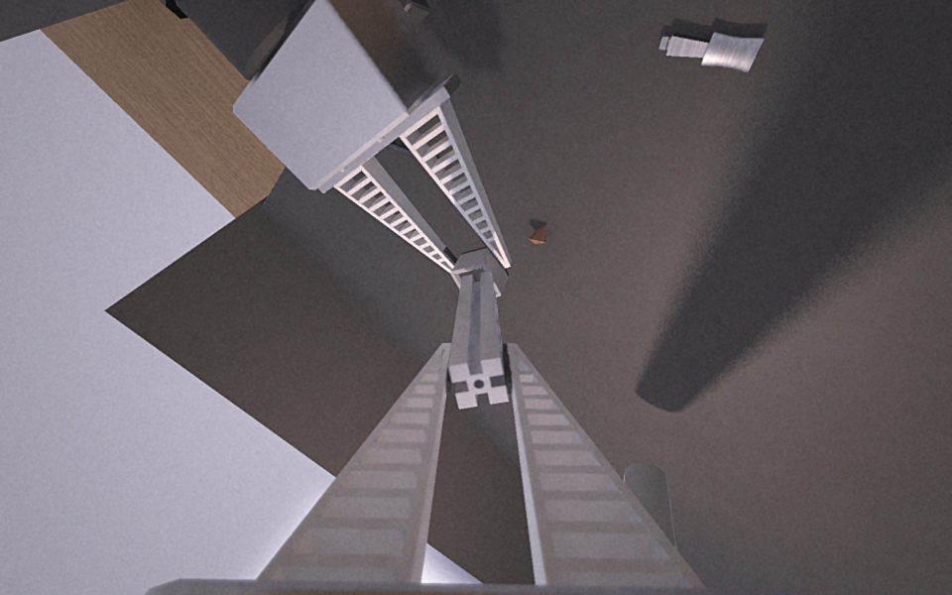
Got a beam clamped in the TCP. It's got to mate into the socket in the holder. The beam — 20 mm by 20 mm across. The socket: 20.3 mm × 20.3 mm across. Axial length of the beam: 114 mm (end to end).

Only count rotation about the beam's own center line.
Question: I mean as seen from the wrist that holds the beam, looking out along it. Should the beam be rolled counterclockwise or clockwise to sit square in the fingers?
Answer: clockwise
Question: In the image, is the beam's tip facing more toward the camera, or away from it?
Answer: away
